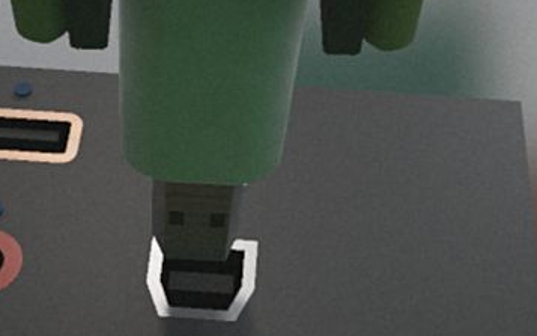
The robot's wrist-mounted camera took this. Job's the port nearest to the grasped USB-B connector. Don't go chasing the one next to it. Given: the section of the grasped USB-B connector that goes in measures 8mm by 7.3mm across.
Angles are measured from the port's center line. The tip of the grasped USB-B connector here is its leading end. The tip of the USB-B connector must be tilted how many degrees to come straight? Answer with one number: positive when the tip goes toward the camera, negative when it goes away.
-2°
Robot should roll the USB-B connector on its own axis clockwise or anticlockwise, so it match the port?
clockwise
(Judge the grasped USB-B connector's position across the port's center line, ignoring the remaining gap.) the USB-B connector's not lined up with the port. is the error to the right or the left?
to the left
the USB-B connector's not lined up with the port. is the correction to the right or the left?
to the right
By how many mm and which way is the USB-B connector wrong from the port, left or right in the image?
0.6 mm left
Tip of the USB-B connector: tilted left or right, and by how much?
Left by 3°
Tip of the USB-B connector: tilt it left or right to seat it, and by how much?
Right by 3°
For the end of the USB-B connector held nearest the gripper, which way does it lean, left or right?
right
